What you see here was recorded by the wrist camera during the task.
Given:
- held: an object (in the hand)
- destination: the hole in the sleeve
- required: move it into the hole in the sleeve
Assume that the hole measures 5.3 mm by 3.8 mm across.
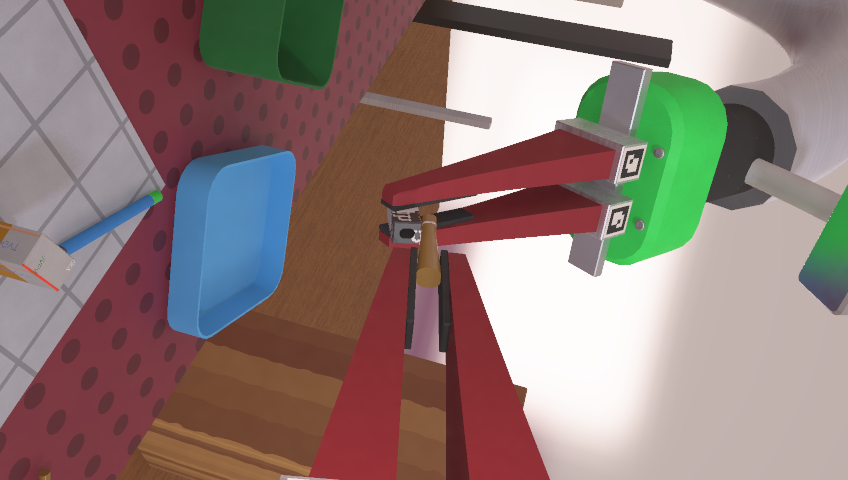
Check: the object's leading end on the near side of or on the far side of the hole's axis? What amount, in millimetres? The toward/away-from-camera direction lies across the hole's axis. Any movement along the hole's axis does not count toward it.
near side, 6.2 mm
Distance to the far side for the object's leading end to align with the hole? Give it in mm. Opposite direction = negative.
6.2
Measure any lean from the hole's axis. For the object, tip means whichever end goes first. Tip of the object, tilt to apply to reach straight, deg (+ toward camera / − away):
3°
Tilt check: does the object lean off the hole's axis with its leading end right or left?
right
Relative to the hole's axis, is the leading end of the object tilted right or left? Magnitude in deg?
right, 7°
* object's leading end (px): [429, 218]
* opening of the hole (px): [407, 233]
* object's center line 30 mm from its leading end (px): [428, 261]
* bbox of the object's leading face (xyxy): [422, 213, 436, 223]
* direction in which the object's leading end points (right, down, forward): [0.01, -0.43, 0.90]
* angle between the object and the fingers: 0°
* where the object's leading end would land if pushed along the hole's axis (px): [426, 210]
